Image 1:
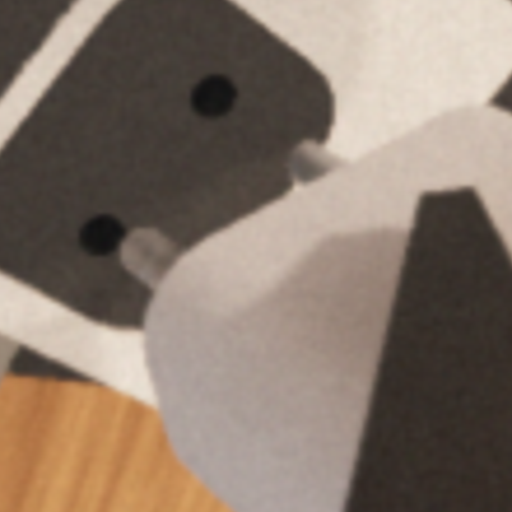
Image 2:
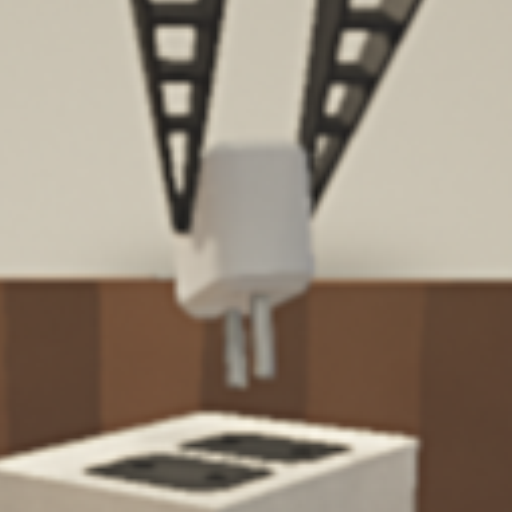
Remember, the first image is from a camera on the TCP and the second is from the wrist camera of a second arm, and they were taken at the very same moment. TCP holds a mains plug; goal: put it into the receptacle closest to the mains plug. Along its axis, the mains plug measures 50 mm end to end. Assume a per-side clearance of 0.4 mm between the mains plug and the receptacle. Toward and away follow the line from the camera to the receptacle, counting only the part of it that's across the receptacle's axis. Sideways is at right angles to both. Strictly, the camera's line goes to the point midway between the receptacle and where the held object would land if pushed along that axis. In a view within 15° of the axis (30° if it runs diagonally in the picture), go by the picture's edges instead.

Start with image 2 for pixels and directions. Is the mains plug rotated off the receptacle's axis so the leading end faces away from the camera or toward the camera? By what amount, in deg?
13 degrees toward
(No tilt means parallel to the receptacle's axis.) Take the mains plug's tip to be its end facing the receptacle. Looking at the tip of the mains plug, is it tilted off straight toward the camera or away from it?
Toward
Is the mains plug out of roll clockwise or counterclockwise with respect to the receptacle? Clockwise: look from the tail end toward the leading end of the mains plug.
clockwise
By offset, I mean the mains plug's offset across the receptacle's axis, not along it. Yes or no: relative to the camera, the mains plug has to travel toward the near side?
Yes
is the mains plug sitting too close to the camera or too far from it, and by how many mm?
too far from the camera, 1.9 mm
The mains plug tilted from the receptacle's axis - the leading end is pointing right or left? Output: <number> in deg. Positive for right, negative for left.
5
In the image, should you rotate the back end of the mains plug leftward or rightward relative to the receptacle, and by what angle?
Rightward, 5°
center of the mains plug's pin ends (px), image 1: (223,202)
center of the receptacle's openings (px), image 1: (157,167)
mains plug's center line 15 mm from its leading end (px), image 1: (314,262)
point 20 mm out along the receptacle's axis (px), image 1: (217,261)
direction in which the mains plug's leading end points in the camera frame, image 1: [-0.61, -0.39, 0.69]
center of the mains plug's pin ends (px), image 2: (250,381)
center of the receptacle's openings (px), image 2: (264,446)
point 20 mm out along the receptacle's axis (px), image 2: (266,359)
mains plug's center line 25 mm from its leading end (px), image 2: (242,272)
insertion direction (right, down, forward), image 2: [0.01, 0.96, 0.26]
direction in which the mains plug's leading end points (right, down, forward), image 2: [0.08, 1.00, 0.03]
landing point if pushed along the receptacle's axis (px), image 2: (249,444)
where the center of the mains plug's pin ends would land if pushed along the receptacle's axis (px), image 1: (177,137)
